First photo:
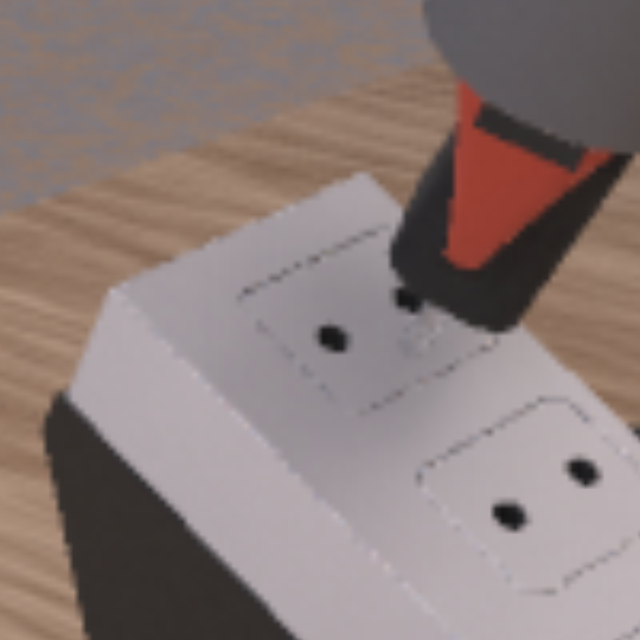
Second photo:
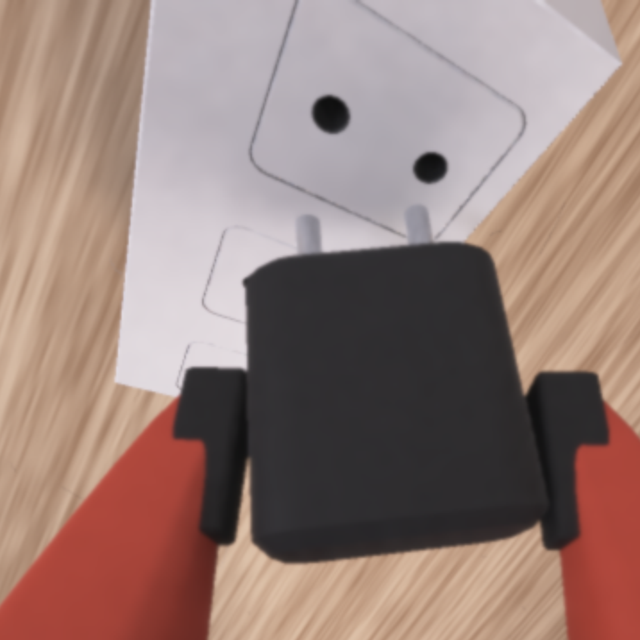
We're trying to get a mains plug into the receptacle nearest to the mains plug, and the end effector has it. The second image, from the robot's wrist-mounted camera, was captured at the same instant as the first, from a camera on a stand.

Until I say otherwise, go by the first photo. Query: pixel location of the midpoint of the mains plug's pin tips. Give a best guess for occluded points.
(422, 317)

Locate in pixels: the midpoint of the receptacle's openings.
(371, 318)

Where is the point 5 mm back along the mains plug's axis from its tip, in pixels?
(435, 297)

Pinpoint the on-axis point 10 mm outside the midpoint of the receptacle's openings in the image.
(389, 280)

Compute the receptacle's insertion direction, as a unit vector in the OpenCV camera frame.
[-0.42, 0.68, 0.60]

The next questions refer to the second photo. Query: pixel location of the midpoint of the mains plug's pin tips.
(361, 216)

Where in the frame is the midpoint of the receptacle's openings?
(383, 143)

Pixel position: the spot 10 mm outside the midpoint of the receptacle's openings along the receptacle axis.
(382, 183)

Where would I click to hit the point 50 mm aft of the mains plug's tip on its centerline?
(396, 498)

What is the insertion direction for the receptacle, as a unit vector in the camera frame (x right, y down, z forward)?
[0.02, -0.90, 0.44]

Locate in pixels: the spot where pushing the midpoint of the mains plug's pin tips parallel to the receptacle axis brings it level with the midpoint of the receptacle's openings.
(363, 183)

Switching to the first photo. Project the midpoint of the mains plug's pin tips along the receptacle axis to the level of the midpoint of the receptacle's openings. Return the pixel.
(406, 350)

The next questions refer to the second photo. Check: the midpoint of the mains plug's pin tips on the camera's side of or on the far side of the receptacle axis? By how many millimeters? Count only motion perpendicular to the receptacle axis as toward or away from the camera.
Far side, 8 mm

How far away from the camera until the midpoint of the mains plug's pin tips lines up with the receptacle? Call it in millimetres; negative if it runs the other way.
-8

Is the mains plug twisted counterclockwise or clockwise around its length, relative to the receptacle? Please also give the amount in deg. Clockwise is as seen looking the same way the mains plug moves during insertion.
Counterclockwise, 29°

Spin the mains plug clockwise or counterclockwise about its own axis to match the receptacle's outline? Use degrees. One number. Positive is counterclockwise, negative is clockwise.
-29

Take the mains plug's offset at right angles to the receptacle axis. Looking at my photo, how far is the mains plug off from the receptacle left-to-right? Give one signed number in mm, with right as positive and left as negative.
-3 mm

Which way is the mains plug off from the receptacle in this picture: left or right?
left

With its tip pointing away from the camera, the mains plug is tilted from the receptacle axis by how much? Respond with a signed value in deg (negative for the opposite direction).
-6

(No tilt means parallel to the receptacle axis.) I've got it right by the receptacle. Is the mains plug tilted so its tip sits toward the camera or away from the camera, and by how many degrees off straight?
Tip toward the camera, 6°

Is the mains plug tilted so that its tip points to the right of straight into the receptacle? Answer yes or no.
no
